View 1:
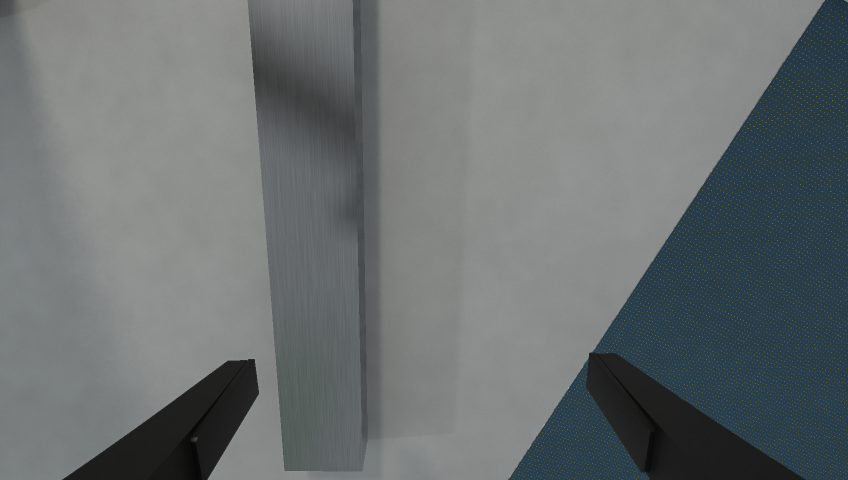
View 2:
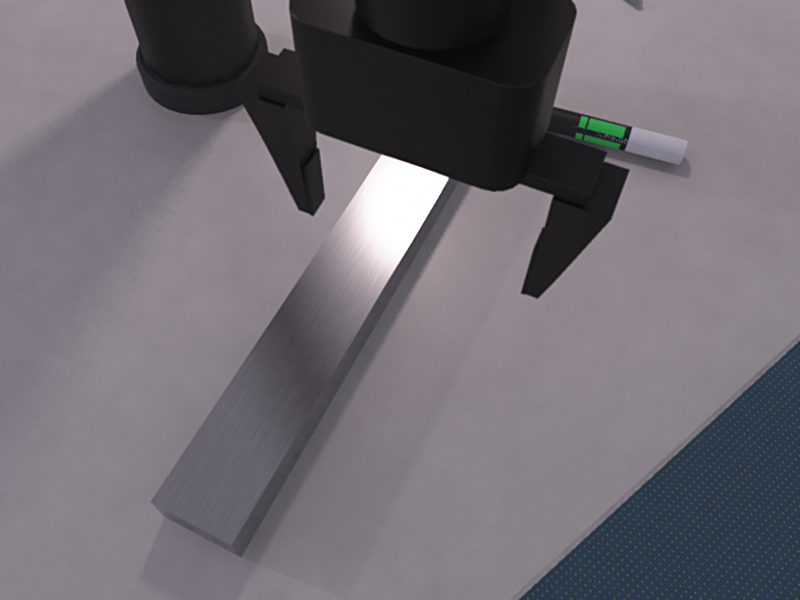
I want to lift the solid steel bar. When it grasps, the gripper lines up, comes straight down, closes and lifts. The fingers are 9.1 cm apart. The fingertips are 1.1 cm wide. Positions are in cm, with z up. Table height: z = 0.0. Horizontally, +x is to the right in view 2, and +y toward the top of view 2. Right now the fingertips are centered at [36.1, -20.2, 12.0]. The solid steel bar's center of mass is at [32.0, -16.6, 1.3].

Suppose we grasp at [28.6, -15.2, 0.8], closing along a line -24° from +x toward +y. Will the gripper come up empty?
Yes
